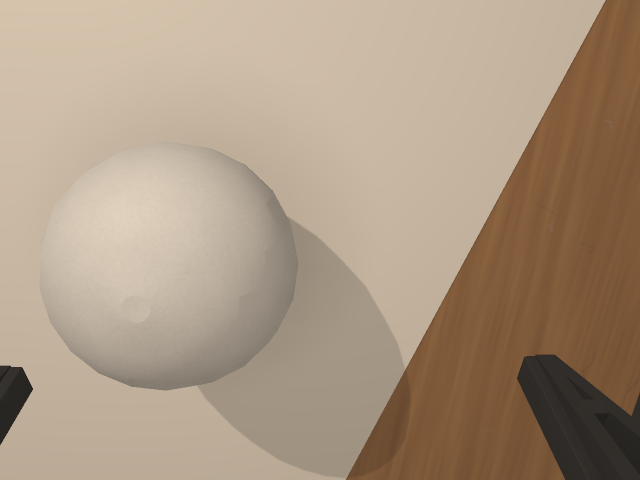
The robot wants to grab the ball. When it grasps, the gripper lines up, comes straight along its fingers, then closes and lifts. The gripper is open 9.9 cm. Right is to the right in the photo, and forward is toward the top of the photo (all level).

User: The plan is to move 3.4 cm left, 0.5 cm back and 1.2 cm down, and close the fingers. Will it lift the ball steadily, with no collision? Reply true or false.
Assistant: false

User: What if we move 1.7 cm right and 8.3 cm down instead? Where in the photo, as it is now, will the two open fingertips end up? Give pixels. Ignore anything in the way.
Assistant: [202, 261] and [466, 257]

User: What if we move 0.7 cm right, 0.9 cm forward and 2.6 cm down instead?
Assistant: [113, 290] and [505, 283]
